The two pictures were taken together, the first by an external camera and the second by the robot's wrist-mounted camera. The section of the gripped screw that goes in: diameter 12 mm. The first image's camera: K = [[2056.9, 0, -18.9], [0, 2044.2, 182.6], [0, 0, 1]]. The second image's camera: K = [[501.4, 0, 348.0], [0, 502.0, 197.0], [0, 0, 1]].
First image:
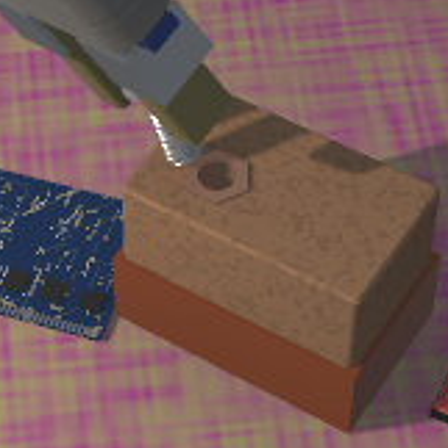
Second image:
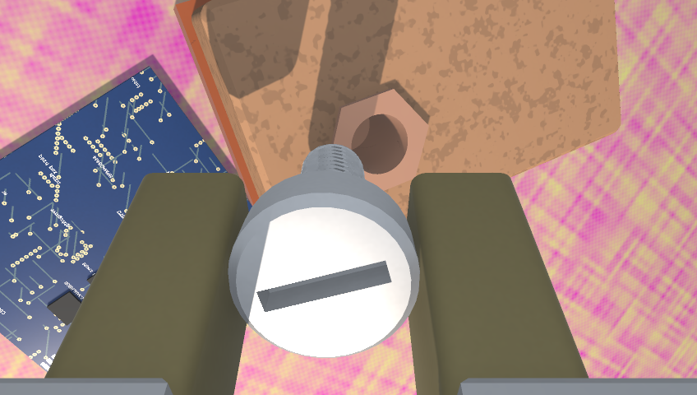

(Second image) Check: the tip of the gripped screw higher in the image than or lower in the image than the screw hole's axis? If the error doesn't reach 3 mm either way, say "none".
lower
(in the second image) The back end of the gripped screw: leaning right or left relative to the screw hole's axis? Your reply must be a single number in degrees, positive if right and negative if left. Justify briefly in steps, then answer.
Tip at (333, 172)
30 mm back along its center line: (326, 250)
If it were straight, that would be at (399, 230)
The difference has a component of 69.2 px left
At about 7.08 px/mm, that's 69.2 / 7.08 = 9.8 mm
Its back end leans asin(9.8 / 30) = 19° that way, so its tip points right
Final answer: -19
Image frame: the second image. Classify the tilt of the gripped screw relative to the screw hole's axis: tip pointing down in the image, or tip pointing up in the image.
up
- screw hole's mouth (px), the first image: (216, 175)
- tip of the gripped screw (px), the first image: (184, 153)
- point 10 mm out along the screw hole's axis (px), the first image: (217, 155)
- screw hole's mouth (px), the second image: (380, 144)
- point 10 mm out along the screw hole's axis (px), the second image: (401, 156)
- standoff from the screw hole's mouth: 4.0 mm
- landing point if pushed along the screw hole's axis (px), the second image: (326, 167)
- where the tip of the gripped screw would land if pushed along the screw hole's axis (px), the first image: (184, 161)
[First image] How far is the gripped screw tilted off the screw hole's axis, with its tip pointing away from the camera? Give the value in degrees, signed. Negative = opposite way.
-12
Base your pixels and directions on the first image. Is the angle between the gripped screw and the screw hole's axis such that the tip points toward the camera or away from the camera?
toward
